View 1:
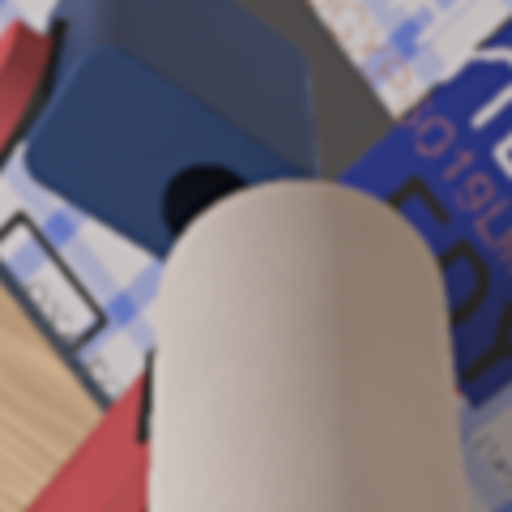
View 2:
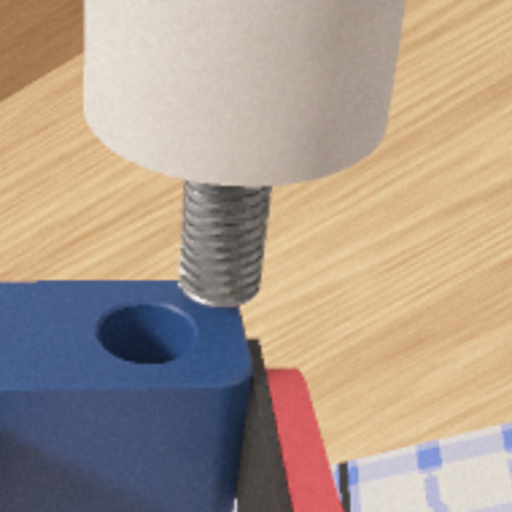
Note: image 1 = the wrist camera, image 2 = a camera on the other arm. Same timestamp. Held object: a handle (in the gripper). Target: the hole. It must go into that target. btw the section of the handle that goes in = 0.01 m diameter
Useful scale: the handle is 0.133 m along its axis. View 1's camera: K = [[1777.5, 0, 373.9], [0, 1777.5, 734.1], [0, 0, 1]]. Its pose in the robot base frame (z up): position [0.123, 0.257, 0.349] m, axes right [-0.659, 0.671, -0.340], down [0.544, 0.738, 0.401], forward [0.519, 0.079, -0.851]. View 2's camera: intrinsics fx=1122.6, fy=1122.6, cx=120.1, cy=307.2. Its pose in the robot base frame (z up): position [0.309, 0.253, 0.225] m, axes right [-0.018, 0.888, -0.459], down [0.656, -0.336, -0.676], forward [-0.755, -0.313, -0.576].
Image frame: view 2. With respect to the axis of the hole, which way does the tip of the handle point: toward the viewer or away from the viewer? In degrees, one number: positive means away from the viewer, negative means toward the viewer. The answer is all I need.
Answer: 1

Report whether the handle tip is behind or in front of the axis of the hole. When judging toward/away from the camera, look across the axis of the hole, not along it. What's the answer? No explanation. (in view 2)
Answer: Behind

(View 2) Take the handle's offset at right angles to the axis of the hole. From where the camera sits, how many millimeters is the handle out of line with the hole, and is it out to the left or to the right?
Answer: 8.0 mm, to the right

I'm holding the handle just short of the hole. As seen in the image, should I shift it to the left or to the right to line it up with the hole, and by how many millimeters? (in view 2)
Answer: To the left, 8.0 mm

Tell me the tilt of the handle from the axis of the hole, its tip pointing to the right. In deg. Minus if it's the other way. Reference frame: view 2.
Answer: 1
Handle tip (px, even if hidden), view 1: (298, 220)
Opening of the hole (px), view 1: (208, 208)
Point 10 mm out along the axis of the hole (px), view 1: (208, 247)
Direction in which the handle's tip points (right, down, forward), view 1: [-0.05, -0.67, 0.74]
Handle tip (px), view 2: (219, 284)
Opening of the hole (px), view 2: (147, 331)
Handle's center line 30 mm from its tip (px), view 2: (239, 50)
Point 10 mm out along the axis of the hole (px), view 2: (150, 260)
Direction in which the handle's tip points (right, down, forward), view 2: [-0.01, 0.79, 0.62]
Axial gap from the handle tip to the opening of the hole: 2.2 mm
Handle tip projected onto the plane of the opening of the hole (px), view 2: (217, 299)
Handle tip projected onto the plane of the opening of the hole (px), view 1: (297, 211)

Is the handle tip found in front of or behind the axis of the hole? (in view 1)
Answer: Behind

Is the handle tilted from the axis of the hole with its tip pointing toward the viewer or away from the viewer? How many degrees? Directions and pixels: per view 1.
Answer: 0°
